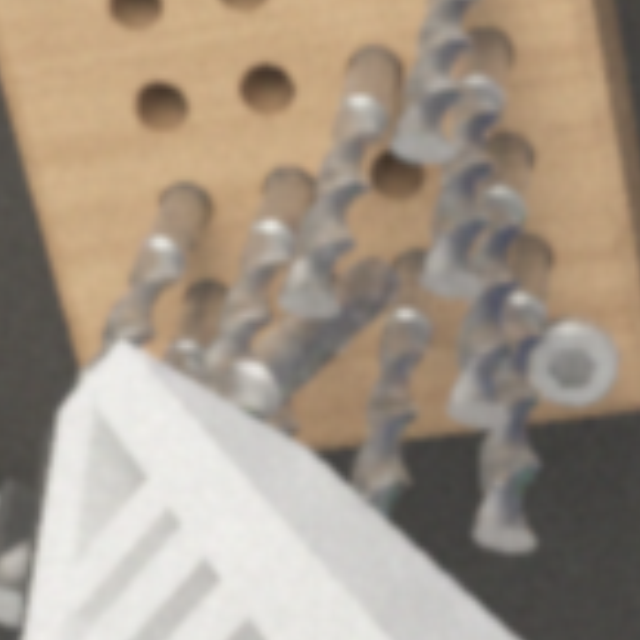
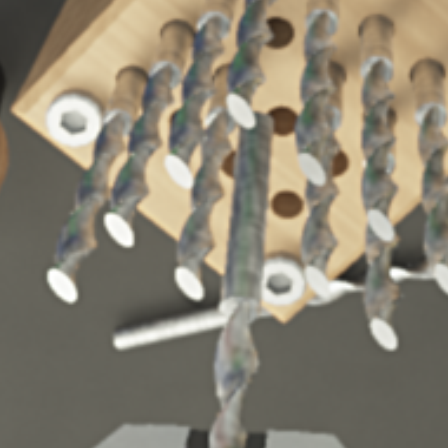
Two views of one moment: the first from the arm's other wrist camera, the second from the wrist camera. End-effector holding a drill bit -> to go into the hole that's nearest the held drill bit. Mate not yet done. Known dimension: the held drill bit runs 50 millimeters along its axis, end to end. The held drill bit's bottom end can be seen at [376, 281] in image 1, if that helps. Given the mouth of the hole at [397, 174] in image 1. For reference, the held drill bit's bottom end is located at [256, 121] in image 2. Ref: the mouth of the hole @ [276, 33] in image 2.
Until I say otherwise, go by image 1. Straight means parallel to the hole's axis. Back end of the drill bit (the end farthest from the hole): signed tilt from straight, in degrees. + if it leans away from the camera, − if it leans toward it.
-6°
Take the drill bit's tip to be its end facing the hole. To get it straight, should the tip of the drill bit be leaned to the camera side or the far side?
Lean it 6° to the camera side.
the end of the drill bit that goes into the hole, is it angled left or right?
right
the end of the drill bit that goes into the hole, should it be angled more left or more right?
left
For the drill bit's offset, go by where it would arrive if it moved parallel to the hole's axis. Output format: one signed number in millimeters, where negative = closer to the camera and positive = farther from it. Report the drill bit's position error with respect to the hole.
-0.7
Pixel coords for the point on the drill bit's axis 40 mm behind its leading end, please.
[105, 520]
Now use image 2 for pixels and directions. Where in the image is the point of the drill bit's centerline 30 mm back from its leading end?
[233, 395]
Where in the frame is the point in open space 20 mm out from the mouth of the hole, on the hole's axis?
[263, 124]
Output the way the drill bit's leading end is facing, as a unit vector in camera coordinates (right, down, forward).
[0.03, -0.58, 0.81]
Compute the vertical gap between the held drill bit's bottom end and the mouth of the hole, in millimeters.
19.3 mm
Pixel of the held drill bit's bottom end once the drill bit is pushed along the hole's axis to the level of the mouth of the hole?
[269, 33]
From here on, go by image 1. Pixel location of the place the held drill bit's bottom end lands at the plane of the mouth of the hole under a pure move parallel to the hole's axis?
[402, 165]
